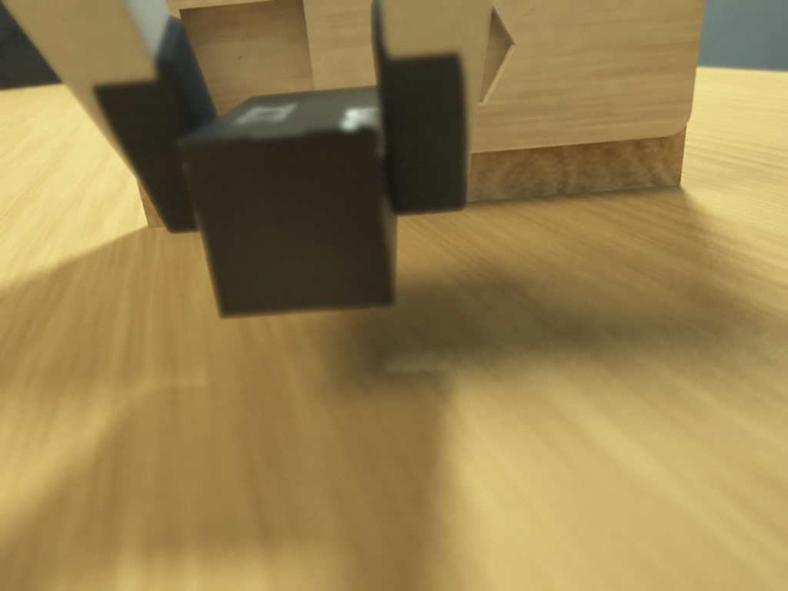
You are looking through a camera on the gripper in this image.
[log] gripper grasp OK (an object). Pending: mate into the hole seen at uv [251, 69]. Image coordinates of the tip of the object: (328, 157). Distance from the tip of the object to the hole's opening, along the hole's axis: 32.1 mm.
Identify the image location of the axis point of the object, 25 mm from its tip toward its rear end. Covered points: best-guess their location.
(297, 220)
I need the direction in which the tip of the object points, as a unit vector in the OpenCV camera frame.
[0.01, -0.43, 0.90]
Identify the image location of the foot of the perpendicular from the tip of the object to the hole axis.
(194, 91)
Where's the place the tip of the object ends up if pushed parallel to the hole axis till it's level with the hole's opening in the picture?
(346, 118)
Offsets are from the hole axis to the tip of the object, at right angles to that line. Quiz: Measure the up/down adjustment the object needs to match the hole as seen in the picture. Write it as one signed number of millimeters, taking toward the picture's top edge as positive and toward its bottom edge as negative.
+7.9 mm
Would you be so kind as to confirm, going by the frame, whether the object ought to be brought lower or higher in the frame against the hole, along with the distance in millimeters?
Higher, 7.9 mm
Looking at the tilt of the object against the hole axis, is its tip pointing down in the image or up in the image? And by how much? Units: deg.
up, 1°
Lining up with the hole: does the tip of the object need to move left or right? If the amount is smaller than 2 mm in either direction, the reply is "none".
left
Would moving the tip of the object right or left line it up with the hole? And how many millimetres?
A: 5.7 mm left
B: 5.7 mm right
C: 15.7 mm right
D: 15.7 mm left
D
